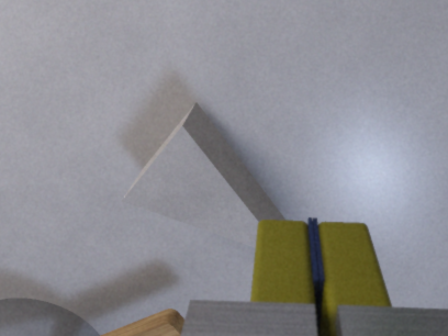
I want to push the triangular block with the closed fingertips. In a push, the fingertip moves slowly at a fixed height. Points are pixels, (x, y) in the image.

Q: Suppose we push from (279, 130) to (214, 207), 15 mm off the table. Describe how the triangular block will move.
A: It slides, and turns clockwise by about 35° (seen from above).
